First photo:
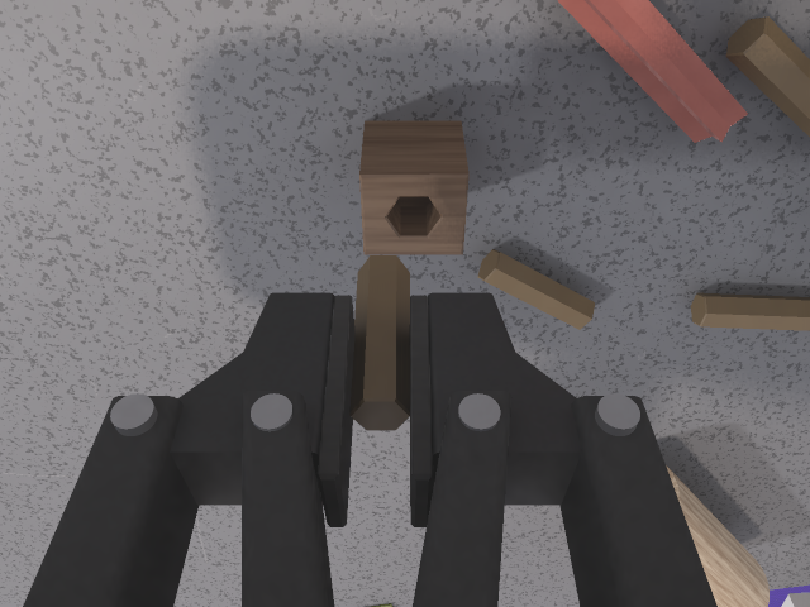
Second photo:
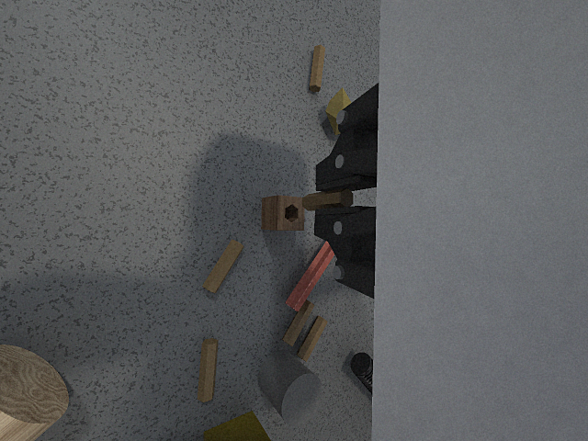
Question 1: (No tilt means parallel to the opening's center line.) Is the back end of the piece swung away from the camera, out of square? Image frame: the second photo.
No
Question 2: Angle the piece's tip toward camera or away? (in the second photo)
toward
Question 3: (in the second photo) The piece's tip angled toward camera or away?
away
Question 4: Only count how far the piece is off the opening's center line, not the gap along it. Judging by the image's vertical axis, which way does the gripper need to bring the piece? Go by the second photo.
Down
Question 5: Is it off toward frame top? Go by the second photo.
Yes
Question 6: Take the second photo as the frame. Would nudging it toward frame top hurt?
Yes
